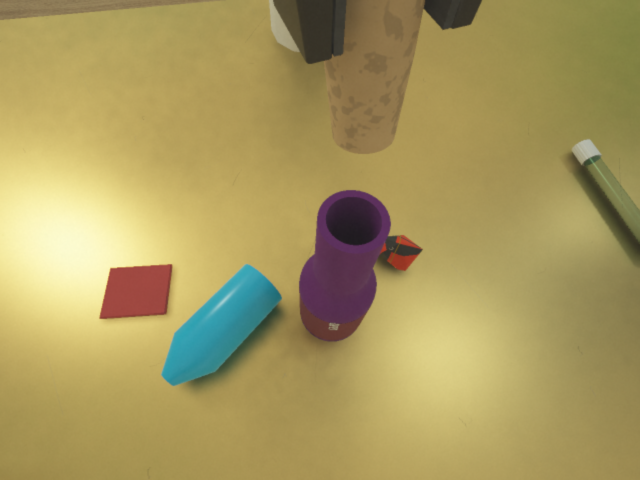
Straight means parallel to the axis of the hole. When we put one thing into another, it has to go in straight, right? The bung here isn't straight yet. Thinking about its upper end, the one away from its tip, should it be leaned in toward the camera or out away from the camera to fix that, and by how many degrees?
In toward the camera, 6 degrees.
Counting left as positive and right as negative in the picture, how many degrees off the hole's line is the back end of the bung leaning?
7°
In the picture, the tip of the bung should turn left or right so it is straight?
left
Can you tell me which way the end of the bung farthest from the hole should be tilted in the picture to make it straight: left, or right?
Right
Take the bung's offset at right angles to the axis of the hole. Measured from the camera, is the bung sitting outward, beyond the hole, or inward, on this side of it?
Outward
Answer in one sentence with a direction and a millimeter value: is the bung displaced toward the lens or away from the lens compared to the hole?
It is displaced 3 mm away from the lens.
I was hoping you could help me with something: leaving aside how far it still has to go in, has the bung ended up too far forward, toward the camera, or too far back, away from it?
back
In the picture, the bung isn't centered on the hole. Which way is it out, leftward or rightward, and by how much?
Leftward, 3 mm
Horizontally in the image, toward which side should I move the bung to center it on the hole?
The right.
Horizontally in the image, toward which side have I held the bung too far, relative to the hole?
The left.
